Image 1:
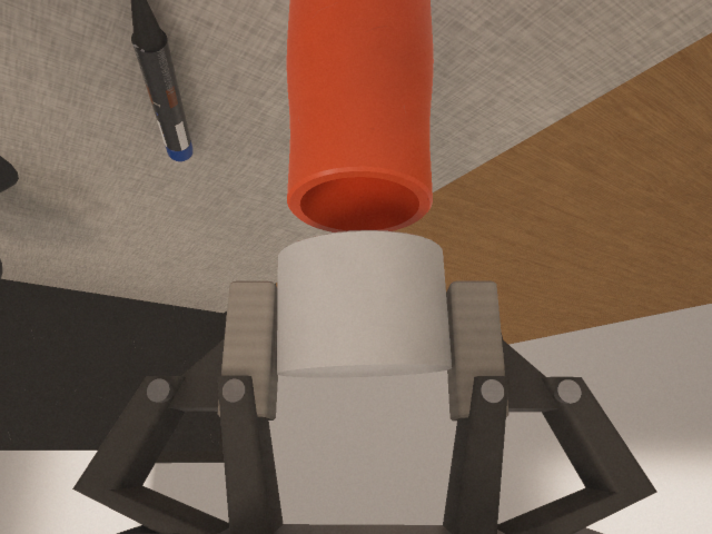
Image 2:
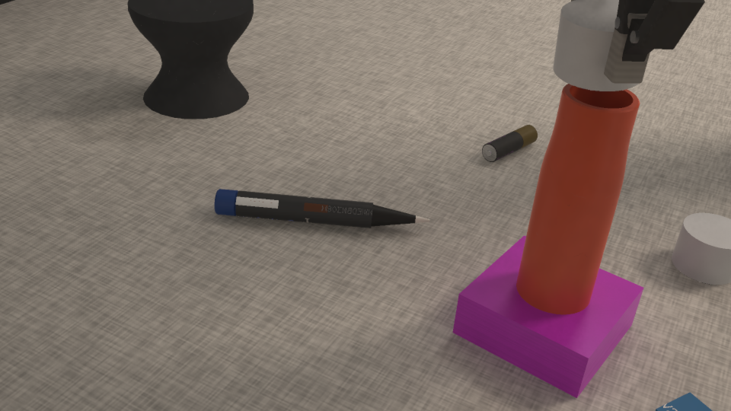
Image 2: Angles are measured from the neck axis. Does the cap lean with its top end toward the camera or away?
toward
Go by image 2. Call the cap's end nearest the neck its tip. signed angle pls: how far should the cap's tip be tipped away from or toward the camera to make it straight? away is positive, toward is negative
-4°
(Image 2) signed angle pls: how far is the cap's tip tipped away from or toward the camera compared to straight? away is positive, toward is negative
+4°
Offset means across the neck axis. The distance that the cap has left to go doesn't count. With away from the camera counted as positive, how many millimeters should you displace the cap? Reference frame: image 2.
1.9 mm
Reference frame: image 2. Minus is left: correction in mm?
3.7 mm
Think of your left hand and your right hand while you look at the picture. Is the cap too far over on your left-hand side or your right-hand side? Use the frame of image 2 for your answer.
It's too far over on the left-hand side.
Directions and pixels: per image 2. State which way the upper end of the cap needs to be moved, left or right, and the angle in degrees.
Right, 3 degrees
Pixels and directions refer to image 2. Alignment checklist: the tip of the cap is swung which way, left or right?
right
